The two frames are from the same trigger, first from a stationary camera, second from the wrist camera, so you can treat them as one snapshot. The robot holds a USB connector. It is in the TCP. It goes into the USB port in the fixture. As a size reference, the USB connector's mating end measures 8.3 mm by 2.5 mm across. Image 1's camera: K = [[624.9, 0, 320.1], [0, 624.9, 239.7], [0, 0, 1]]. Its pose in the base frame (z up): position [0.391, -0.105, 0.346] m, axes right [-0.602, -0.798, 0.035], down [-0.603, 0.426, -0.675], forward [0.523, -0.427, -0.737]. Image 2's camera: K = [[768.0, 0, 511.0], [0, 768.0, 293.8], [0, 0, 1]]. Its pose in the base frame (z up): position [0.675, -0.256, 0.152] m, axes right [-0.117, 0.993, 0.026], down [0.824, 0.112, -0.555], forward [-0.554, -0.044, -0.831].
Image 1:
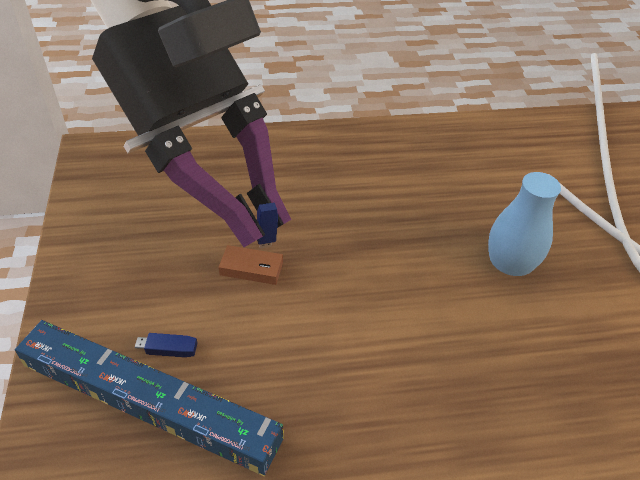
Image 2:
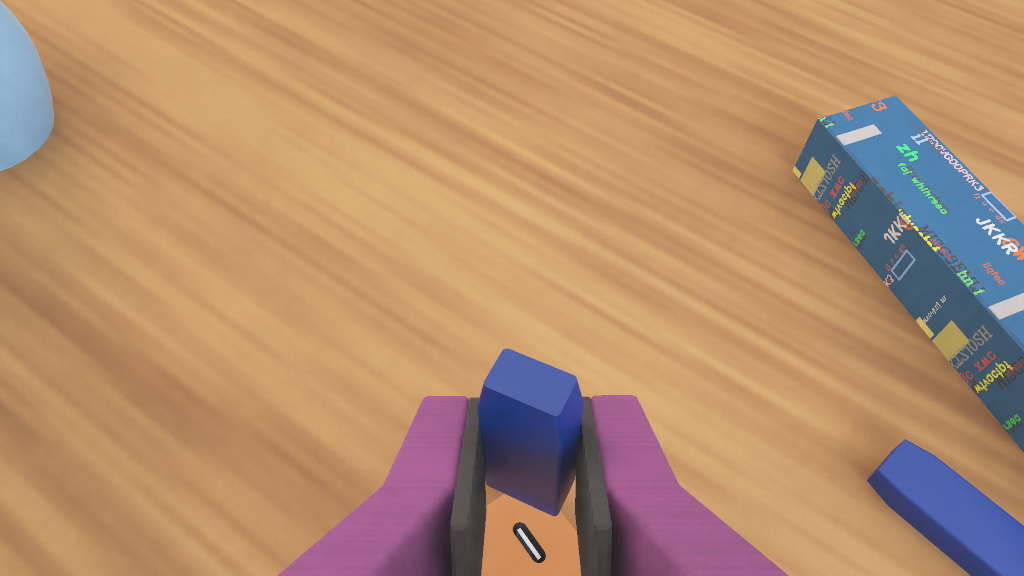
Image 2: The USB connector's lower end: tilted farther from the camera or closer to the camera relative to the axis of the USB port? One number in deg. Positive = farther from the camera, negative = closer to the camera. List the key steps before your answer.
If it were straight, the USB connector would be seen about 19° from end-on
It's seen about 22° from end-on
Its upper end leans 22 - 19 = 3° farther from the camera, so its lower end points closer to the camera
Answer: -3

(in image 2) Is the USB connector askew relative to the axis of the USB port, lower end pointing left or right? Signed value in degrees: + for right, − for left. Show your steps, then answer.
Lower end at (530, 498)
30 mm back along its center line: (530, 411)
If it were straight, that would be at (541, 422)
The difference has a component of 12.2 px left
At about 7.61 px/mm, that's 12.2 / 7.61 = 1.6 mm
Its upper end leans asin(1.6 / 30) = 3° that way, so its lower end points right
Answer: 3

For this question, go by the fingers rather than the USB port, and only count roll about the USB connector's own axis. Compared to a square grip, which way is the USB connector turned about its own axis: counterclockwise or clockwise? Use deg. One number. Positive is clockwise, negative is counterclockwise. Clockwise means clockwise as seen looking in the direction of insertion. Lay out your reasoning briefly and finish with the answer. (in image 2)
Across its lower end, its midline runs from (507, 488) to (553, 509)
Square in the fingers, that would run from (505, 498) to (555, 498)
So it's rolled about 26° clockwise
Answer: 26

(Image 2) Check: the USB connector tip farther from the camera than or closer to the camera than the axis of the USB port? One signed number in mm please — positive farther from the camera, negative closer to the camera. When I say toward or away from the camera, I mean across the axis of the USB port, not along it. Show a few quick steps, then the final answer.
Image 2: lower end at (530, 498), USB port at (529, 542)
Image 1: lower end at (265, 246), USB port at (264, 265)
Let g be the gap along the axis, d the offset away from image 2's camera, and s the offset to the right in image 2
s ≈ -0.9 mm
In image 2 it looks 6.7 mm out along the axis: 0.28 g + 0.96 d + 0.01 s = 6.7
In image 1 it looks 12.9 mm out along the axis: 0.65 g - 0.67 d - 0.37 s = 12.9
Solving: g = 20.4 mm, d = 1.0 mm
Answer: 1.0

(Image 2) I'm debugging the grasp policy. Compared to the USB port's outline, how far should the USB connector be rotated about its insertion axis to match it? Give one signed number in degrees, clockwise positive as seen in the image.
28°

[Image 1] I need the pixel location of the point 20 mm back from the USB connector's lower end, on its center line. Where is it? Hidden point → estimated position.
(266, 226)

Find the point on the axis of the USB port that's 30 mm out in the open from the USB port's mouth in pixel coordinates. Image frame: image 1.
(263, 236)

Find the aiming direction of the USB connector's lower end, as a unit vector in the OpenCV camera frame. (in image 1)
[-0.10, 0.67, 0.74]

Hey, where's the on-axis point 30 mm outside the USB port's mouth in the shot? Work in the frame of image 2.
(538, 485)

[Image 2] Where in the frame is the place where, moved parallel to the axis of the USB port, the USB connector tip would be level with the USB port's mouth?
(525, 535)

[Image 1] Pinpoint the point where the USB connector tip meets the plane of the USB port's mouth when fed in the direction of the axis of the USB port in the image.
(266, 265)
